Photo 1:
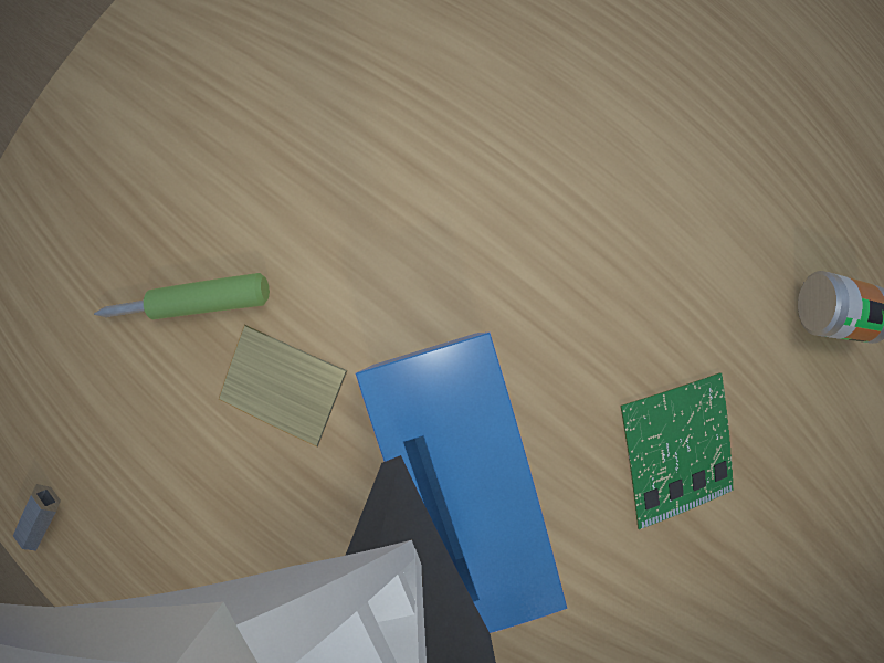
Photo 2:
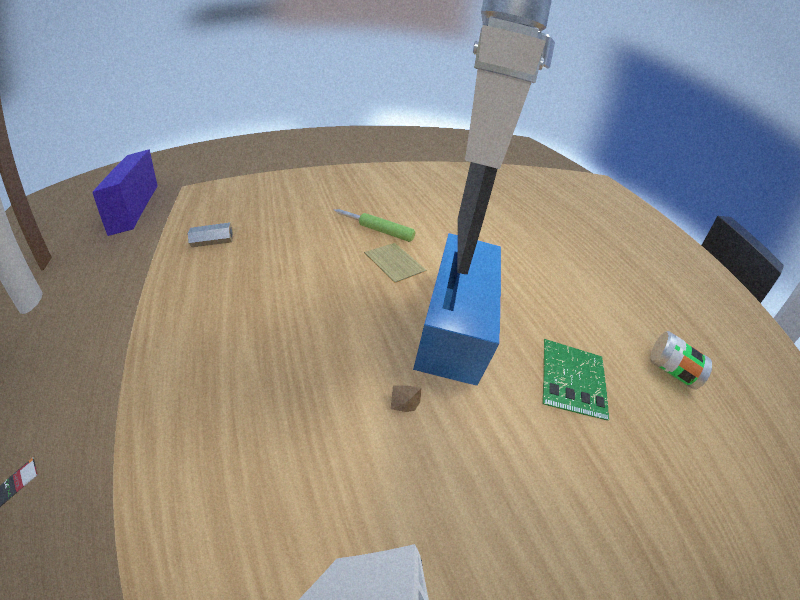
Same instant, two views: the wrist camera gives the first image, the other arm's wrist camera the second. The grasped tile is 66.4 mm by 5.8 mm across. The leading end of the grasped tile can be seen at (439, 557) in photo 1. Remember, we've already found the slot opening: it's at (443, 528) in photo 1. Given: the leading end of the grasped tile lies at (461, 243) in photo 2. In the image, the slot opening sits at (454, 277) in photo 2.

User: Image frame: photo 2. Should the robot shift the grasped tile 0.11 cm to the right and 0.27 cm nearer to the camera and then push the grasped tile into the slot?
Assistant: Not yet. Twist the grasped tile 6° clockwise, as seen from its rear end. Then make that move, and guide it straight in.

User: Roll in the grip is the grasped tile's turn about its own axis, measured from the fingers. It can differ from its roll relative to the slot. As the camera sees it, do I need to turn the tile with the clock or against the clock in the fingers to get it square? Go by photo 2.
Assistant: with

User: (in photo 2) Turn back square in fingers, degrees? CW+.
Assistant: +6°
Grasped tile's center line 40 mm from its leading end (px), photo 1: (442, 640)
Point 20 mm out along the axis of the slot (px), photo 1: (444, 554)
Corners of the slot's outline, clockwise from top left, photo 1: (403, 442), (423, 436), (479, 600), (460, 605)
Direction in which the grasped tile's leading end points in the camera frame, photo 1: [-0.02, 0.01, 1.00]
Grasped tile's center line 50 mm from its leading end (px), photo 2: (479, 173)
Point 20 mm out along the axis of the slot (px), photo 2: (460, 254)
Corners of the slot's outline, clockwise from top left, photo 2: (454, 251), (463, 253), (453, 310), (442, 308)
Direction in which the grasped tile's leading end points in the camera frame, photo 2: [-0.11, 0.73, 0.68]
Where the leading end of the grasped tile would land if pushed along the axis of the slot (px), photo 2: (453, 275)
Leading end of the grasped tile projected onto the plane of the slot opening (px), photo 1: (438, 522)

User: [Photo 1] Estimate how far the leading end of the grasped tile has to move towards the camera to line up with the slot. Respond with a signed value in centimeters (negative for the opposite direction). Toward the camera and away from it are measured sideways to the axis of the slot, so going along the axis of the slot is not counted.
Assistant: -0.24

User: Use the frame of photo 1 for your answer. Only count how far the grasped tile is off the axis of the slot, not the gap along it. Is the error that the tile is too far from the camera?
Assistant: No
